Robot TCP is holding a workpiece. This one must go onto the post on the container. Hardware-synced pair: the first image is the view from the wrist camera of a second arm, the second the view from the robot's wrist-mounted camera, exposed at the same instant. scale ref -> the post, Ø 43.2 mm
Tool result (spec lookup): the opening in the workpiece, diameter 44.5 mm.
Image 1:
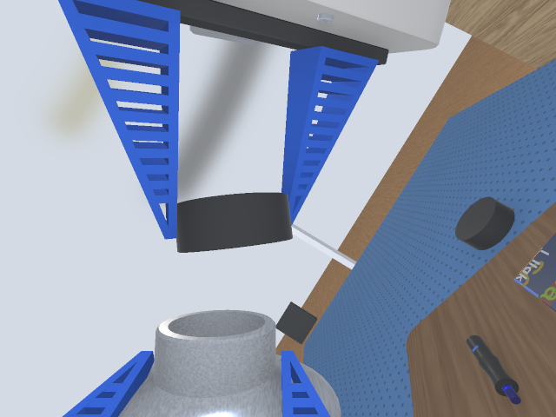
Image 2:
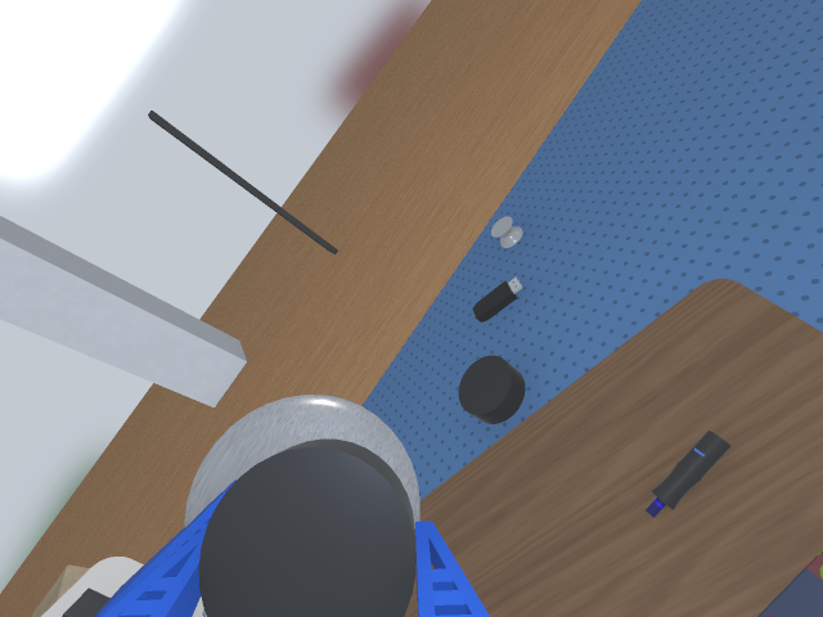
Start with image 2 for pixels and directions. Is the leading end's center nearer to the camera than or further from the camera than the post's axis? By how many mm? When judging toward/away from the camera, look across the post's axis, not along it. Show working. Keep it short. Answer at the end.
Image 2: leading end at (324, 533), post at (299, 533)
Image 1: leading end at (236, 244), post at (218, 322)
Let g be the gap along the axis, d the offset away from image 2's camera, and s the offset to the right in image 2
s ≈ 7.0 mm
In image 2 it looks -1.9 mm out along the axis: 0.29 g + 0.95 d - 0.07 s = -1.9
In image 1 it looks 30.5 mm out along the axis: 0.97 g - 0.24 d = 30.5
Solving: g = 28.9 mm, d = -10.3 mm
Answer: 10.3 mm nearer
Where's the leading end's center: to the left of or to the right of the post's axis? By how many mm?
7.0 mm right
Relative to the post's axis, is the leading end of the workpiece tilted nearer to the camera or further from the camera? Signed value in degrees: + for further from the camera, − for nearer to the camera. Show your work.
If it were straight, the workpiece would be seen about 16° from end-on
It's seen about 19° from end-on
Its back end leans 19 - 16 = 3° further from the camera, so its leading end points nearer to the camera
Answer: -3
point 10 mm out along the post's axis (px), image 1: (219, 294)
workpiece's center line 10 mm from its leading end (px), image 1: (234, 221)
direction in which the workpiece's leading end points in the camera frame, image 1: [0.11, 0.99, -0.07]
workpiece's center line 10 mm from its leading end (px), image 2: (316, 546)
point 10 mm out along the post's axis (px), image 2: (295, 544)
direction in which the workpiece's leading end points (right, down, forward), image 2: [-0.01, 0.20, 0.98]
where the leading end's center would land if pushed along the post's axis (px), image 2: (329, 505)
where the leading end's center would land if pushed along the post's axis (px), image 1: (235, 314)
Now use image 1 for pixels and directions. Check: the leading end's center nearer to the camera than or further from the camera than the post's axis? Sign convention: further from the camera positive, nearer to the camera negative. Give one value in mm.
10.6
